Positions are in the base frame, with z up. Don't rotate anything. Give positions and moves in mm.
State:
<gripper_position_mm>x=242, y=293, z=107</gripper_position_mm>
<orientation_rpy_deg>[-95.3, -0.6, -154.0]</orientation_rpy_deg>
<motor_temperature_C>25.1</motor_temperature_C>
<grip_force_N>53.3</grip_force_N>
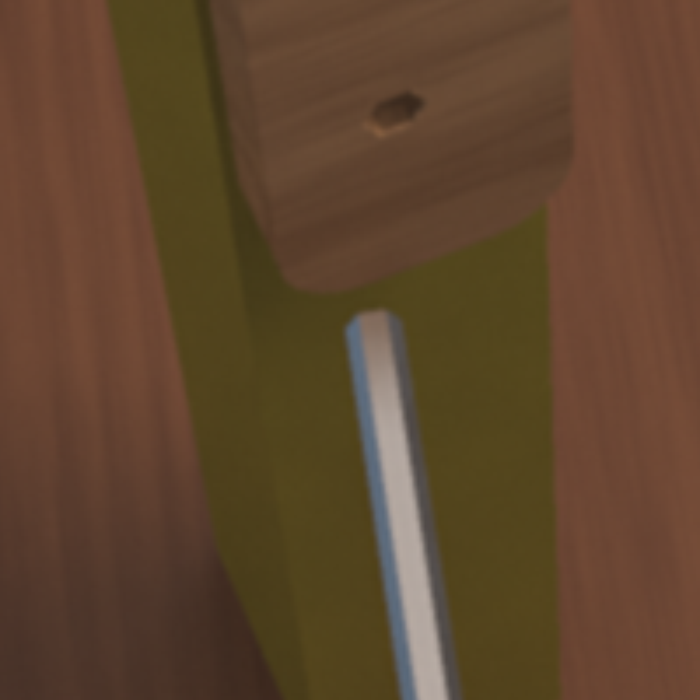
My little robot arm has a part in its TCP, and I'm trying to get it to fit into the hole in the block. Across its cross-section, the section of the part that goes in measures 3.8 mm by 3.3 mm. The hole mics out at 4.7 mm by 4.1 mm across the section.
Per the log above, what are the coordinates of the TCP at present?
x=242, y=293, z=107
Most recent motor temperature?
25.1 C
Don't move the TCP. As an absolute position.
x=242, y=293, z=107
